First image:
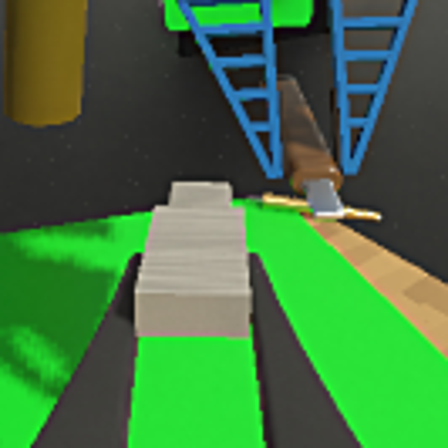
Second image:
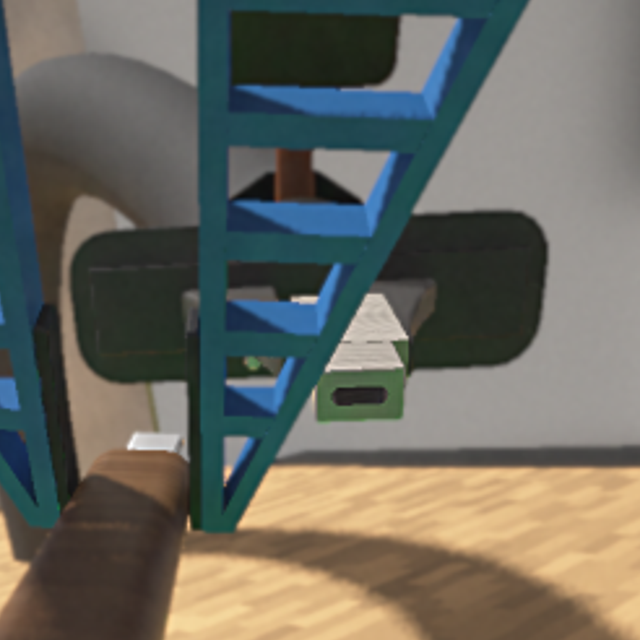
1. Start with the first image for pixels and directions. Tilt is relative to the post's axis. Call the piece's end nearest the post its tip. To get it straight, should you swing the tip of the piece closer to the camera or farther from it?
closer

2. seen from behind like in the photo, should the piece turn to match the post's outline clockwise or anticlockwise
anticlockwise

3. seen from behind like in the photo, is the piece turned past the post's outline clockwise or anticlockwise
clockwise

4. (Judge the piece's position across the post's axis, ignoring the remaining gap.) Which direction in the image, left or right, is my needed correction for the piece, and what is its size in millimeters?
Right, 28.4 mm

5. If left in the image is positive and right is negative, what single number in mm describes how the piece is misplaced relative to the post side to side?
+28.4 mm

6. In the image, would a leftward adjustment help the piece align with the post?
No

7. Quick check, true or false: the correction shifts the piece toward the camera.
False
